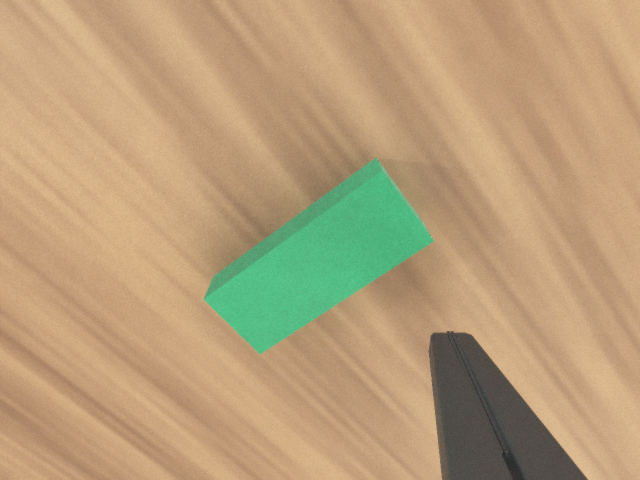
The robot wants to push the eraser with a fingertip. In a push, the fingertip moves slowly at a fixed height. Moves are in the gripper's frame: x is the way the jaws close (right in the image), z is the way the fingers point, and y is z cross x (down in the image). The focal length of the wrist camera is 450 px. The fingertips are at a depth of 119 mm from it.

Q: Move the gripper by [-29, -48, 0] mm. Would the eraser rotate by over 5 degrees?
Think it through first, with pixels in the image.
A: The push goes from [448, 339] to [340, 160].
In the image, it goes mostly up.
The center of mass is at [315, 260].
The push's line passes right of the center of mass.
Pushing up, right of the center of mass, turns it counterclockwise.
Answer: Yes.
